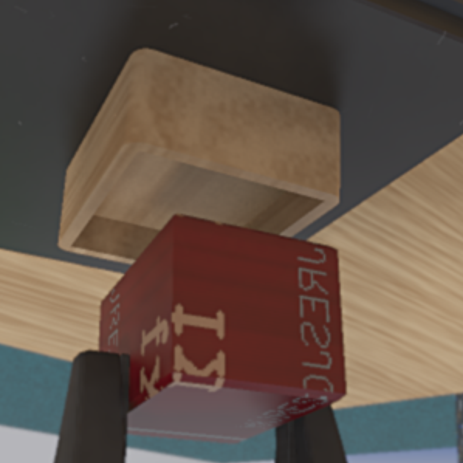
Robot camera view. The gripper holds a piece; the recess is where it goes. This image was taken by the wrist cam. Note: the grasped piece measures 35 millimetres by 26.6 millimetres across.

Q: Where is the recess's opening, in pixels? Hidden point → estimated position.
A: (186,225)

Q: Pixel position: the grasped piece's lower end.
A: (209,272)

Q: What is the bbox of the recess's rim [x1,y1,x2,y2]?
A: [70, 150, 325, 278]

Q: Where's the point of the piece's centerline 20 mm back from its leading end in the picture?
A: (209,390)

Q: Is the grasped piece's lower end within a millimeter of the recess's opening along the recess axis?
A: No

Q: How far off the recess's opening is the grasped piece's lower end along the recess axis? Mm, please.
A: 11 mm

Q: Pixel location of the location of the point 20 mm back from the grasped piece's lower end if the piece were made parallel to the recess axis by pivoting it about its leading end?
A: (203,392)

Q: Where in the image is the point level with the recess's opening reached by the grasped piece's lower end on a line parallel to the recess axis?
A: (212,214)

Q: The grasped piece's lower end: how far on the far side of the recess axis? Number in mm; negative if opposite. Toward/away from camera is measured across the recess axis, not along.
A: -5

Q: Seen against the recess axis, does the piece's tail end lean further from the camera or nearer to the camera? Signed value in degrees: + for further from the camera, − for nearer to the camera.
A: -3

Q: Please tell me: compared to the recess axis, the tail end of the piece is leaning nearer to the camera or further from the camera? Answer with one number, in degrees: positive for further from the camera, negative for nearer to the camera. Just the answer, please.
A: -3

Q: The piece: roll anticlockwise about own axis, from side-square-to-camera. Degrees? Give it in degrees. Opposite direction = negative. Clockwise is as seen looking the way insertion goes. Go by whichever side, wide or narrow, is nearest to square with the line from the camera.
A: -24

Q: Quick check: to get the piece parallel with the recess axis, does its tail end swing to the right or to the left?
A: Left

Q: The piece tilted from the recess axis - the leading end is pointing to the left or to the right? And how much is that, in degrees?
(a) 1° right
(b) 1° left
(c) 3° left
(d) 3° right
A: c
